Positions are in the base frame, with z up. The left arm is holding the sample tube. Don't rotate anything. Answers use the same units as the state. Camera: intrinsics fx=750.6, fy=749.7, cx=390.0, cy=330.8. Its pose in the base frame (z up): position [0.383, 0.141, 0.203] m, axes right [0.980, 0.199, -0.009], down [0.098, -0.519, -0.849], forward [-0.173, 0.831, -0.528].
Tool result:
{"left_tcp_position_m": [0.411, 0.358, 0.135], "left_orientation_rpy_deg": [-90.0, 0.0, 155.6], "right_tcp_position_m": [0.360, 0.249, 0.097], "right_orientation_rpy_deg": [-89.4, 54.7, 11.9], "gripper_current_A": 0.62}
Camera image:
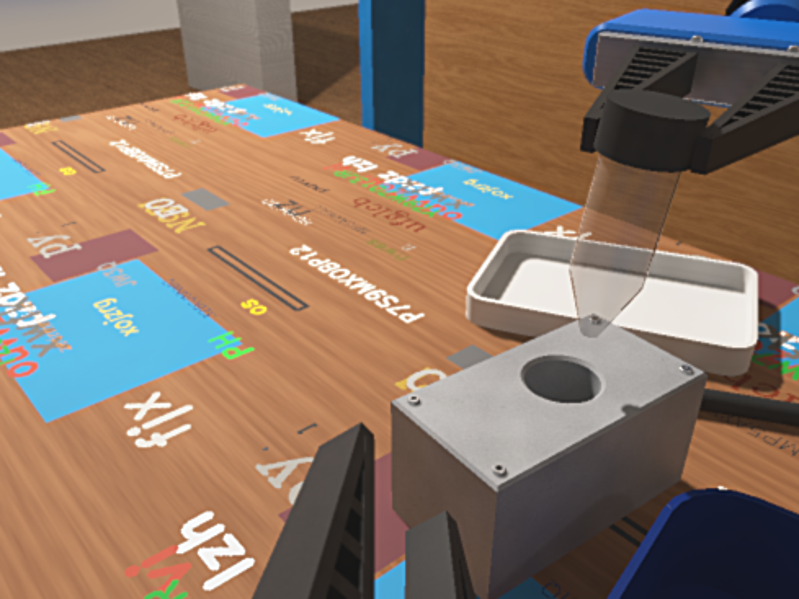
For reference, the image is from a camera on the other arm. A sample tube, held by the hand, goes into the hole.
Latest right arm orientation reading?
[-89.4, 54.7, 11.9]
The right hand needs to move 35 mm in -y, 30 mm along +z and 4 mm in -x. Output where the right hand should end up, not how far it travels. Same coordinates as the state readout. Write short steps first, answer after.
Now at [0.360, 0.249, 0.097]
Move by [-0.004, -0.035, 0.030]
x: 0.360 - 0.004 = 0.356
y: 0.249 - 0.035 = 0.214
z: 0.097 + 0.030 = 0.127
=> [0.356, 0.214, 0.127]
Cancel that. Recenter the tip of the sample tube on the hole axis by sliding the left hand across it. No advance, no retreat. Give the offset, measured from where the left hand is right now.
[-0.007, 0.000, 0.000]
